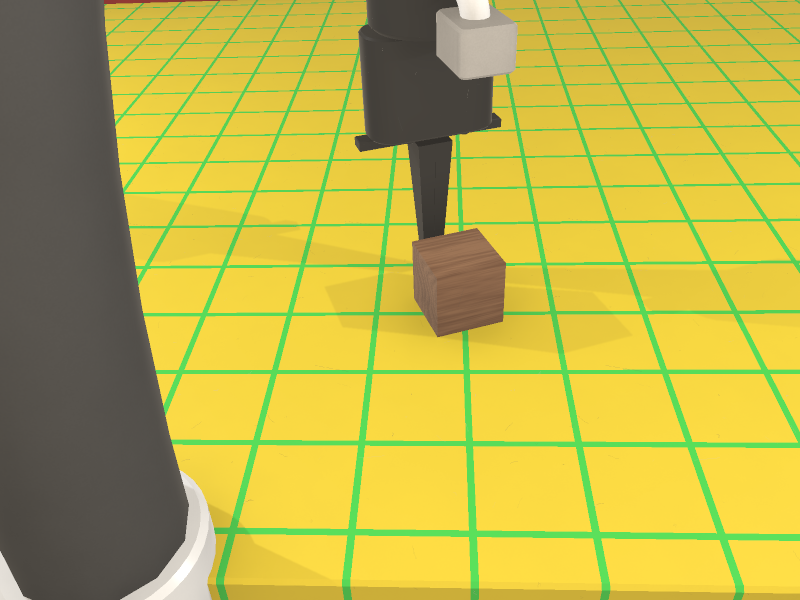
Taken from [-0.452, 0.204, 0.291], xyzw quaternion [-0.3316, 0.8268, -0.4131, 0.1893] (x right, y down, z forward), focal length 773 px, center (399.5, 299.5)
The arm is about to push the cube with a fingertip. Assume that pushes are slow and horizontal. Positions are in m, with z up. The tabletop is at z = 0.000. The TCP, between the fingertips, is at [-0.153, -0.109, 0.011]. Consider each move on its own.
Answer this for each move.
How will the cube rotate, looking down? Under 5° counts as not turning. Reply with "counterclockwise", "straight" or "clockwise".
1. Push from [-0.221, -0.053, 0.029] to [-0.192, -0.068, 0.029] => clockwise
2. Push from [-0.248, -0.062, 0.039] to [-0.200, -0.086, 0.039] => straight
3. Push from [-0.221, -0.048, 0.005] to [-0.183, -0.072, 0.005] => clockwise
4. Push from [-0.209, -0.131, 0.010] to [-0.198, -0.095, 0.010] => straight
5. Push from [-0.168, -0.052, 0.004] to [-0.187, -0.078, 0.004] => straight
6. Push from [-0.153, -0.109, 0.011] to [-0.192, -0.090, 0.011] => straight
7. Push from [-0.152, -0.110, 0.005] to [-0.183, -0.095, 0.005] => straight
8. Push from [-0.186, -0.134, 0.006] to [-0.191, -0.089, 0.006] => counterclockwise
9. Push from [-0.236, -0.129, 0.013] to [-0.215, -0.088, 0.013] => clockwise
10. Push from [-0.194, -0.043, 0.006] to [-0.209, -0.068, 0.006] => counterclockwise
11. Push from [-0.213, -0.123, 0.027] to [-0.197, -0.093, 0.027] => straight
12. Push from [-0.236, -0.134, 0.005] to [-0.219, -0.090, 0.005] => clockwise
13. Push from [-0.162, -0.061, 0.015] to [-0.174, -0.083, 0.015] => clockwise
